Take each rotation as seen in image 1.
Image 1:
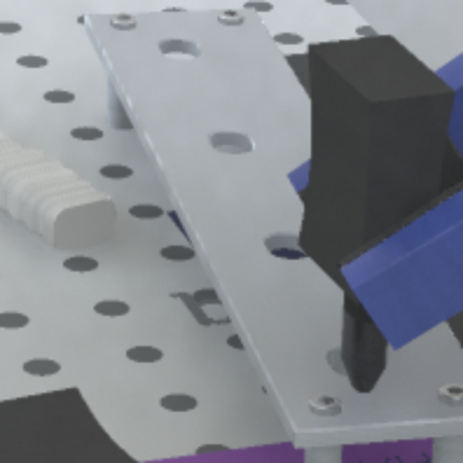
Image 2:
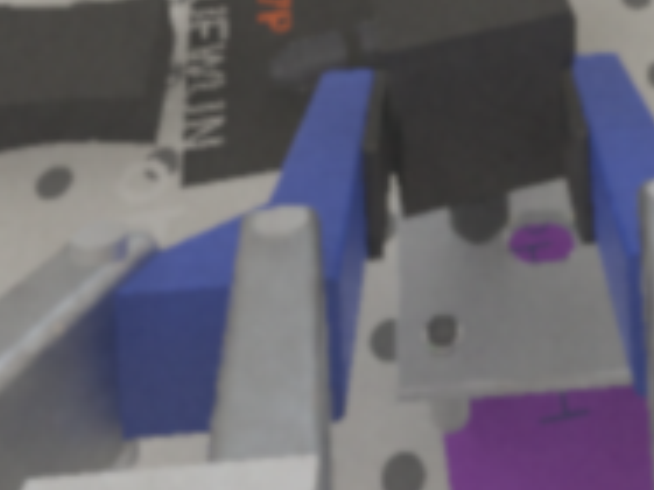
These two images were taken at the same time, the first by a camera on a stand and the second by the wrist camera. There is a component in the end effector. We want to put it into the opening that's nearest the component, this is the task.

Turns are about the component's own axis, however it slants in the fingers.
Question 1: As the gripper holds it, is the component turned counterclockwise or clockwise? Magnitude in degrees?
Counterclockwise, 10.1°
